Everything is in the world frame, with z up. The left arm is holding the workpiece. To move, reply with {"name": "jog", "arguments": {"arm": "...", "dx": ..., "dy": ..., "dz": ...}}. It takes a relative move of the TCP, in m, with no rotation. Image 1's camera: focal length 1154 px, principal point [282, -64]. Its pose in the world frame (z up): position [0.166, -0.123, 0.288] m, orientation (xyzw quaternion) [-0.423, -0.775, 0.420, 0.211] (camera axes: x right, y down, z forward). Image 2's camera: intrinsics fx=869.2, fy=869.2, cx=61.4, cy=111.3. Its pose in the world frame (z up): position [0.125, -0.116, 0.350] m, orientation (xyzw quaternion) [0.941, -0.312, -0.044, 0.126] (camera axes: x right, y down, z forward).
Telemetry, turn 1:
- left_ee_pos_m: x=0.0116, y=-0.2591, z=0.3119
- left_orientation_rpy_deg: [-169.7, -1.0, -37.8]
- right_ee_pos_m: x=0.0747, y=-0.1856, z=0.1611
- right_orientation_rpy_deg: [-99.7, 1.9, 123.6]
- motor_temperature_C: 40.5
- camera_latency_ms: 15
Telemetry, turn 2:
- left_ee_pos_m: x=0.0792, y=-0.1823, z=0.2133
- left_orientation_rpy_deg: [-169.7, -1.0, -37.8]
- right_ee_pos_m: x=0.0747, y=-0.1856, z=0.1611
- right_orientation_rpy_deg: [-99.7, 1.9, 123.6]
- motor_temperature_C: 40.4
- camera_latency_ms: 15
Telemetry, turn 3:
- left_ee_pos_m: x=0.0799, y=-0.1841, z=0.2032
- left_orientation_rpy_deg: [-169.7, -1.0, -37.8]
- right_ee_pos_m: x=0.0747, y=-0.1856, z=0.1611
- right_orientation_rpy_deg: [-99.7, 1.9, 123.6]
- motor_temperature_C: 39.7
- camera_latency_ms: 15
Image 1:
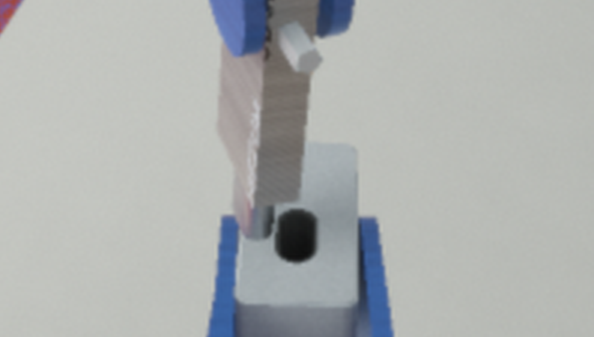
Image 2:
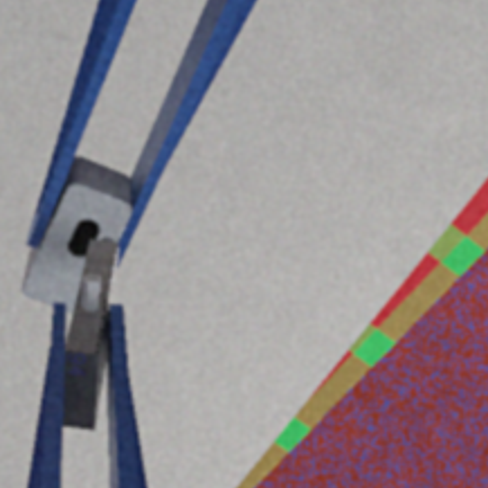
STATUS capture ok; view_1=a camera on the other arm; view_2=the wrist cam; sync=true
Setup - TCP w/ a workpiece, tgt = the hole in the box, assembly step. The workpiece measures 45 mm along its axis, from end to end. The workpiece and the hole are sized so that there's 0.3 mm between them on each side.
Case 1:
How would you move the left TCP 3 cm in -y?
{"name": "jog", "arguments": {"arm": "left", "dx": 0.0000, "dy": -0.0300, "dz": 0.0000}}
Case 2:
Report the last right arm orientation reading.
[-99.7, 1.9, 123.6]
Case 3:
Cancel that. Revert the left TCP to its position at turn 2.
{"name": "jog", "arguments": {"arm": "left", "dx": -0.0007, "dy": 0.0018, "dz": 0.0101}}
